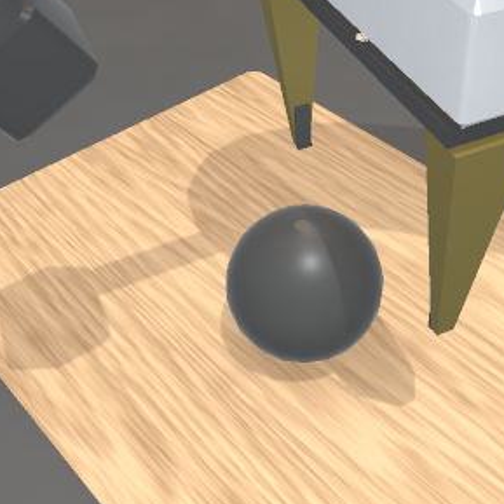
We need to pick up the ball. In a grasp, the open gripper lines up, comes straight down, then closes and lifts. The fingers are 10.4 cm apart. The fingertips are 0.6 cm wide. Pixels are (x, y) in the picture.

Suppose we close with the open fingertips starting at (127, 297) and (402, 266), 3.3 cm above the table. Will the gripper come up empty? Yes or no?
No
